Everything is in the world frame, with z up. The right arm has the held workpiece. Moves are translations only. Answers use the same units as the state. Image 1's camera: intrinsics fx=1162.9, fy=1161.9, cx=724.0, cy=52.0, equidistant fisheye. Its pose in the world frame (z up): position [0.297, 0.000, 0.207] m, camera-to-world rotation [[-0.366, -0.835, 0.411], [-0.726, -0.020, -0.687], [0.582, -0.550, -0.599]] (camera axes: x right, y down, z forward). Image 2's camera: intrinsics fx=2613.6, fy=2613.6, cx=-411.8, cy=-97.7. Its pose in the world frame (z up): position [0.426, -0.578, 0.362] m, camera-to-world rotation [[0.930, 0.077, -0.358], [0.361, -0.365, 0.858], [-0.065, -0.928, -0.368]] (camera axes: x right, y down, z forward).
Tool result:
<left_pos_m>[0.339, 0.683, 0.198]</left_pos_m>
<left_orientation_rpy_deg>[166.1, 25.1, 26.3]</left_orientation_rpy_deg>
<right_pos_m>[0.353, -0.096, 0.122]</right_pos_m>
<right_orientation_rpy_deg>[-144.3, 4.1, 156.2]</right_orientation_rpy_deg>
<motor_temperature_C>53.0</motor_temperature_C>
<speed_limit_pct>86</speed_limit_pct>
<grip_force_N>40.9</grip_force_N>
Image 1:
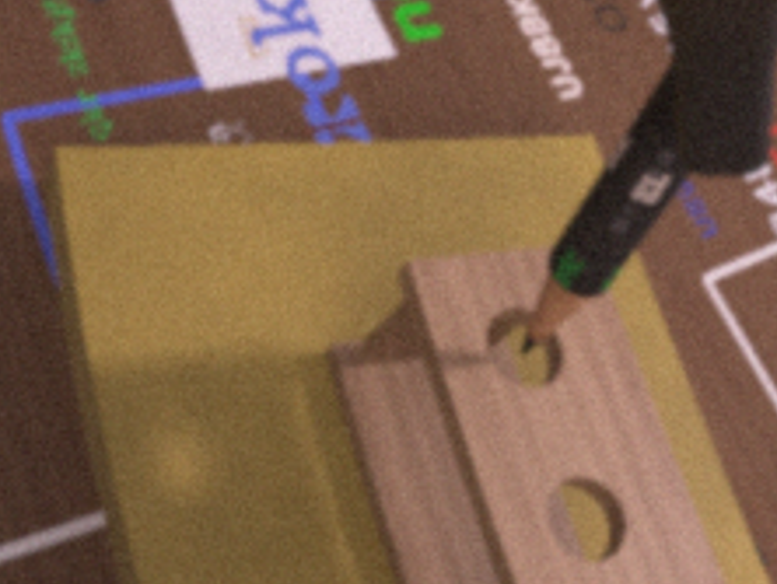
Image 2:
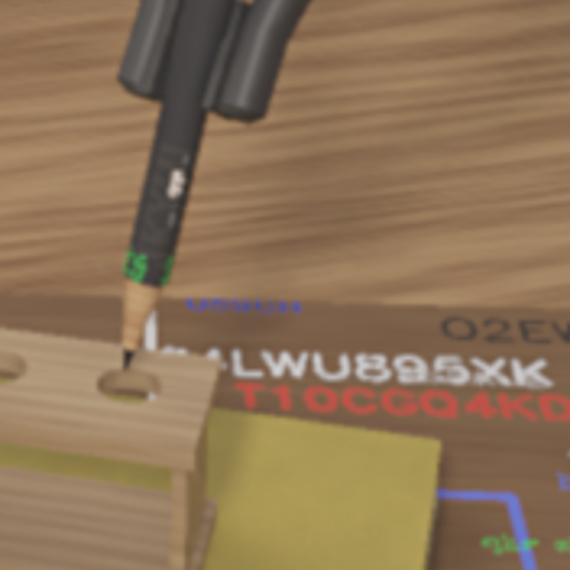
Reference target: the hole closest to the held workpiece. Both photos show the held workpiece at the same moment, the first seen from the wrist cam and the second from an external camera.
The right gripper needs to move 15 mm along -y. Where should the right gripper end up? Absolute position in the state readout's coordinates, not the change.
[0.353, -0.111, 0.122]
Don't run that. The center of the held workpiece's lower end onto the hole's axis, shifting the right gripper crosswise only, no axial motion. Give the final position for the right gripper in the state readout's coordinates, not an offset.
[0.354, -0.098, 0.122]
